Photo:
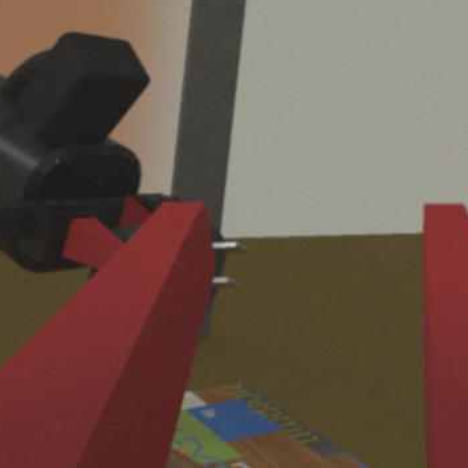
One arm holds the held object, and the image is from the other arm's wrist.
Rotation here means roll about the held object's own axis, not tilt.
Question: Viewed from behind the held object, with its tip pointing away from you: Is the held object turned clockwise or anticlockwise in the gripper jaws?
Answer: Anticlockwise
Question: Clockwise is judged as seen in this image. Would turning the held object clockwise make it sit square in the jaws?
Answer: No
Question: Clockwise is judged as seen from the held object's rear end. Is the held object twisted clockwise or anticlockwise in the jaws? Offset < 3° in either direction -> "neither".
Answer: Anticlockwise
